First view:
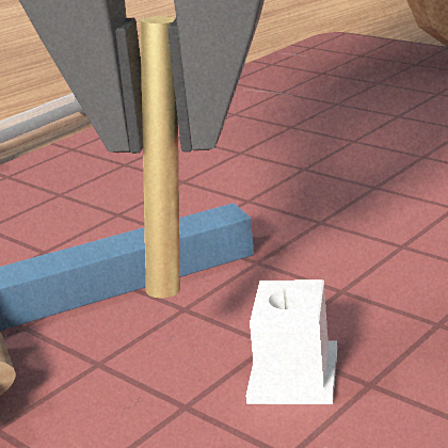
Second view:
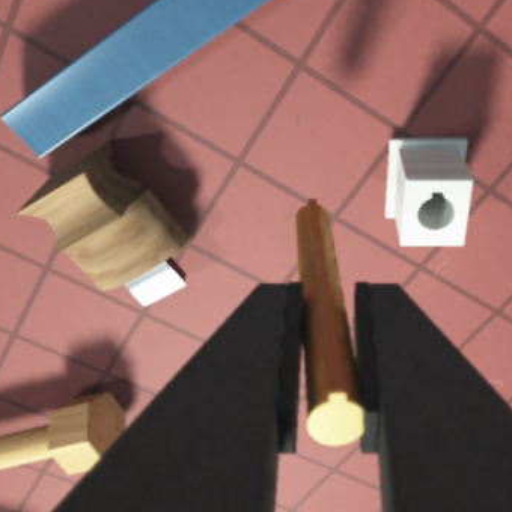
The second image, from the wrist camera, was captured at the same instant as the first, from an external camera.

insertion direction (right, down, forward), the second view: [-0.01, -0.53, 0.85]
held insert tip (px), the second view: (312, 219)
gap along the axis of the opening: 2.6 mm
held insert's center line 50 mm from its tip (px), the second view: (329, 359)
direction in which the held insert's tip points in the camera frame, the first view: [-0.01, 0.97, 0.24]
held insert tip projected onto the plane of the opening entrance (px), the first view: (164, 300)
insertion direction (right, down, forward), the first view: [0.07, 0.95, 0.30]
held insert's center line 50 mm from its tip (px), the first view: (159, 79)
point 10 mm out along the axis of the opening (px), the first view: (284, 259)
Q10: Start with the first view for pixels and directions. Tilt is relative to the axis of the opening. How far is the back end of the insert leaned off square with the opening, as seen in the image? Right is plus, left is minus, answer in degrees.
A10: 5°
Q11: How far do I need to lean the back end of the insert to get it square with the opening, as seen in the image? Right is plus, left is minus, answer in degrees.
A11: -5°
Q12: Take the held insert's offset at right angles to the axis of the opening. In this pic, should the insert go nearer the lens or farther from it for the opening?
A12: Nearer
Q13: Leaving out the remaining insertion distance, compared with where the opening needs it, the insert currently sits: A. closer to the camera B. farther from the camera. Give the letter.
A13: B
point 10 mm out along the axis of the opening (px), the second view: (443, 236)
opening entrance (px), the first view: (288, 299)
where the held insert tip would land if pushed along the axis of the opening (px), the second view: (312, 213)
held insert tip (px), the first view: (162, 290)
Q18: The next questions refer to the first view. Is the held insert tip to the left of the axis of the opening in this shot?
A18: yes
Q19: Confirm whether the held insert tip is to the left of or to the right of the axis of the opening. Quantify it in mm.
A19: left, 28.2 mm
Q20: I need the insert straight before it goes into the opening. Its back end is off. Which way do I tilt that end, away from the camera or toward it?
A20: Toward the camera.
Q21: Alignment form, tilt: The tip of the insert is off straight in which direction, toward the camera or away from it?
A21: The tip is off straight by 3° toward the camera.
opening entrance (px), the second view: (436, 214)
